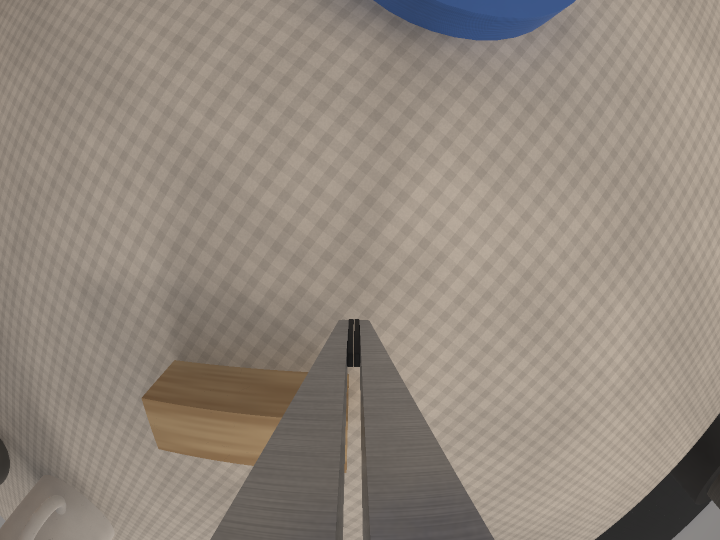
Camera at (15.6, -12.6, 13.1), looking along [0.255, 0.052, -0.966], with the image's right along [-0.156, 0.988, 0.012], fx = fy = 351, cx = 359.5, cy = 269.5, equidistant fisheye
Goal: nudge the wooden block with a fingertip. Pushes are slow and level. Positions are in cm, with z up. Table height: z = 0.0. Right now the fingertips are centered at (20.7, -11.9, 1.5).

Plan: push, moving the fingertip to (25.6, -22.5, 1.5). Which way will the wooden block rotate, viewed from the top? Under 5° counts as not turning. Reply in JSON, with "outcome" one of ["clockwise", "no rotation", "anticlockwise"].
{"outcome": "no rotation"}

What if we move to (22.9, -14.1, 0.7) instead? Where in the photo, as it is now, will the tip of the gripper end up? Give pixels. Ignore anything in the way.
(292, 357)

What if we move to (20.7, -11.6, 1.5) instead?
(361, 326)
